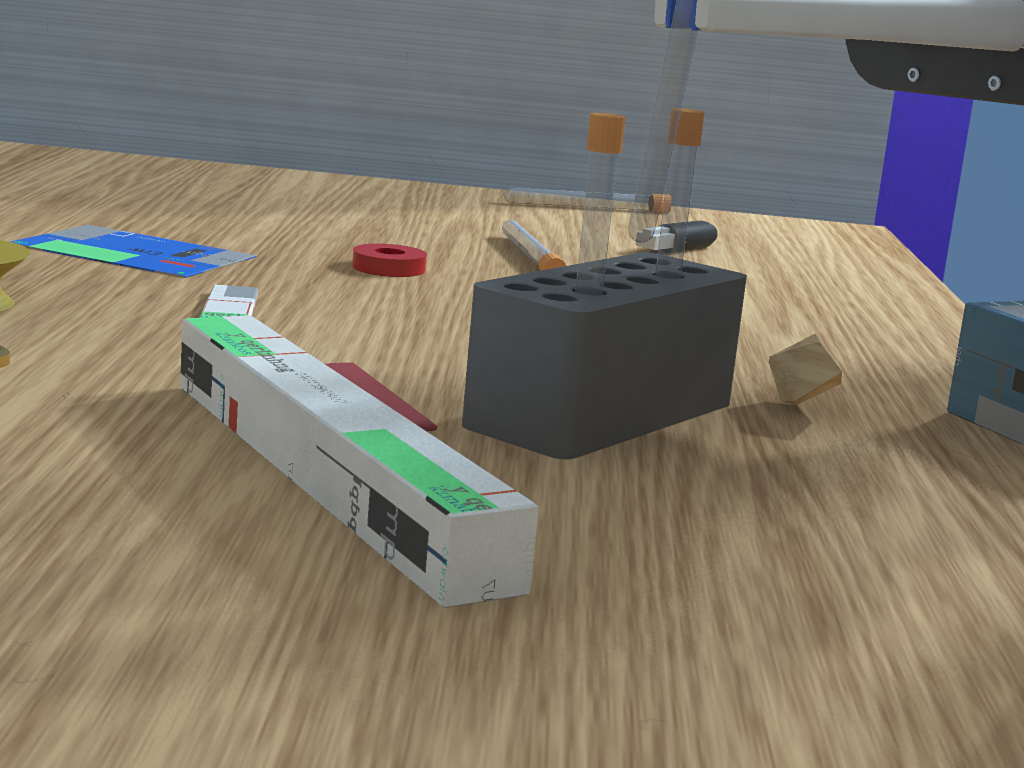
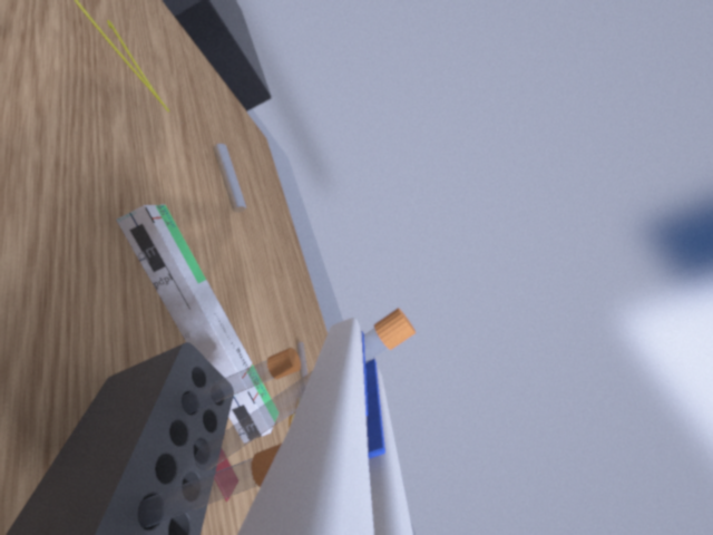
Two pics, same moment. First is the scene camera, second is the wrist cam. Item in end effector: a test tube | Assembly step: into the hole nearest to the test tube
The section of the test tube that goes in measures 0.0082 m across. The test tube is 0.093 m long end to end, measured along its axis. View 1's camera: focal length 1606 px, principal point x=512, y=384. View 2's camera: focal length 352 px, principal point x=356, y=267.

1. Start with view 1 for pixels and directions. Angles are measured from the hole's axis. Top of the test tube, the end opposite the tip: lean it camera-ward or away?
Away
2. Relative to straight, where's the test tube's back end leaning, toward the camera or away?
It's leaning toward the camera.
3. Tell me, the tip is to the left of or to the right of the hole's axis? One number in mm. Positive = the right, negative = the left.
-3
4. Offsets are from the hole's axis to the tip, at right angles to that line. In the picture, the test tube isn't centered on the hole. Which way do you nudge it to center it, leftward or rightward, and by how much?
Rightward, 3 mm
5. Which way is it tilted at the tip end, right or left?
left
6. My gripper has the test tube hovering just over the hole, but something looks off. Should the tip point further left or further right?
Further right.
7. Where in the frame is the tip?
x=638, y=241
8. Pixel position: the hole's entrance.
x=643, y=279
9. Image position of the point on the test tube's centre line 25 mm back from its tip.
x=655, y=165
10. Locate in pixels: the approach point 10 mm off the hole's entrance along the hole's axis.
x=646, y=248
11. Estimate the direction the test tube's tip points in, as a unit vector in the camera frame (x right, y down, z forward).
[-0.16, 0.88, 0.45]
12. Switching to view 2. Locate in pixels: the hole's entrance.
x=167, y=468
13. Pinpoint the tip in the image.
x=199, y=463
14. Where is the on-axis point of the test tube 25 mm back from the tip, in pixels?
x=251, y=427
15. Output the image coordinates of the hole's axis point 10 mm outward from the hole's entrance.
x=190, y=458
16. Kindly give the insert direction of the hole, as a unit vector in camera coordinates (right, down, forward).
[-0.91, 0.40, 0.13]
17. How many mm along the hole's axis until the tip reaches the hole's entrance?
11 mm
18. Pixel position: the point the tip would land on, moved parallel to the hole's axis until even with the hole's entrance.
x=172, y=473
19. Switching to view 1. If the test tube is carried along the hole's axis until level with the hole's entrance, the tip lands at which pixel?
x=634, y=277
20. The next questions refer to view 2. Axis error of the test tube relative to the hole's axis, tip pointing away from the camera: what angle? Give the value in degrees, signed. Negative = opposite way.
+4
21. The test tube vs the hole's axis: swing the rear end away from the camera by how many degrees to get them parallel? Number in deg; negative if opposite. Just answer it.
+4
